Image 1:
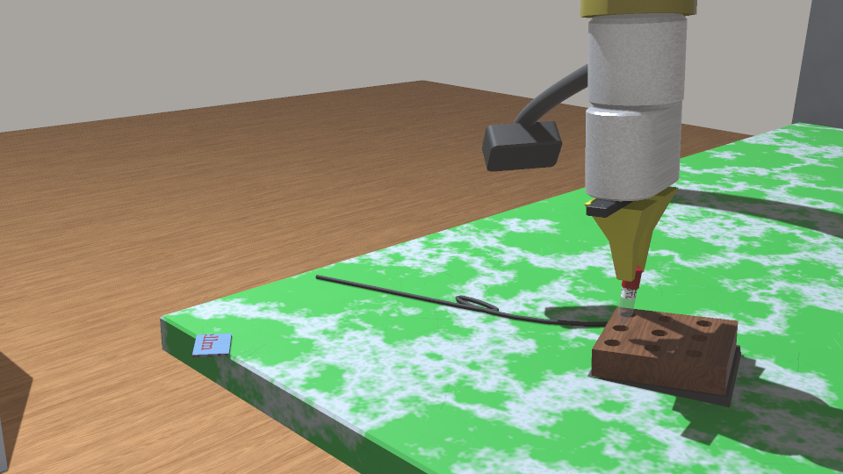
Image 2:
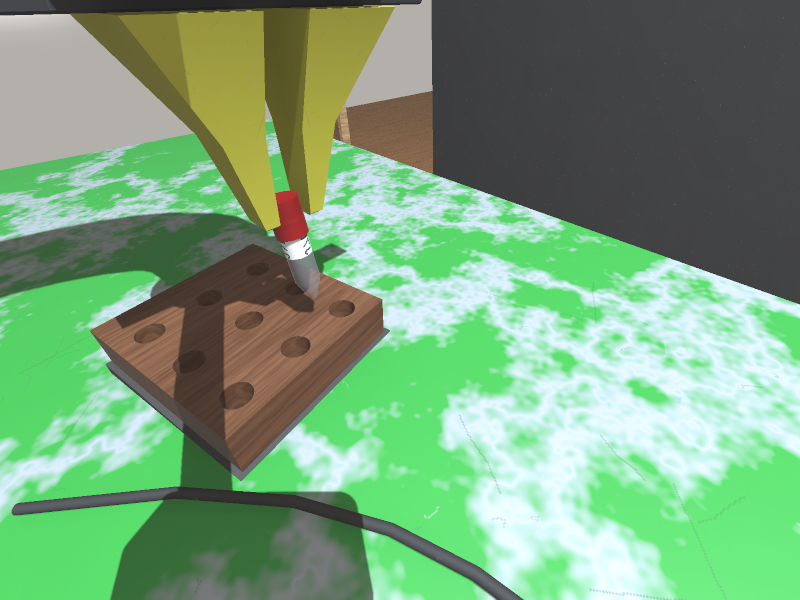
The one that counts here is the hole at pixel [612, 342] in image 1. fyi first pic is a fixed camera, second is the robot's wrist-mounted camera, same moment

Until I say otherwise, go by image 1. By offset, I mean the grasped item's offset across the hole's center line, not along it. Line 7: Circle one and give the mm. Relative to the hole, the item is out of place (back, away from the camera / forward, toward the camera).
Back, away from the camera, 8 mm
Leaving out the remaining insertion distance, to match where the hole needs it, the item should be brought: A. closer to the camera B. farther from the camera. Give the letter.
A
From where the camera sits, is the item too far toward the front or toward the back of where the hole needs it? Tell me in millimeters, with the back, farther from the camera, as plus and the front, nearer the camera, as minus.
+8 mm
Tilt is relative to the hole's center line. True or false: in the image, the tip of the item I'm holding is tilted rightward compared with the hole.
False
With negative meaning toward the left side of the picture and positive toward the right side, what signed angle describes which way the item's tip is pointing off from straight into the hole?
-8°
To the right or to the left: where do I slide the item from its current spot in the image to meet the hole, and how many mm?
To the left, 6 mm
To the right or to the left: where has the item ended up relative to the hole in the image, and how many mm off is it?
To the right, 6 mm
